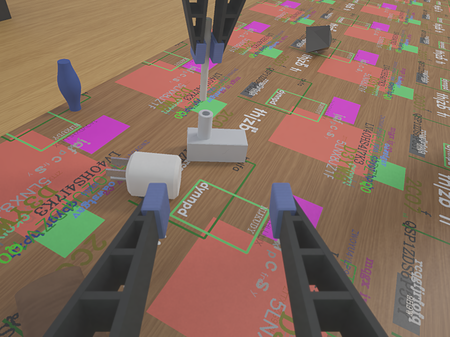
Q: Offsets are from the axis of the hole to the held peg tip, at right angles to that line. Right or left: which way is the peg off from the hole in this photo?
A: It's off to the left.

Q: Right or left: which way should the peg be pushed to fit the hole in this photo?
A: It should be pushed to the right.

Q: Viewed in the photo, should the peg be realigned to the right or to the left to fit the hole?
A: Right
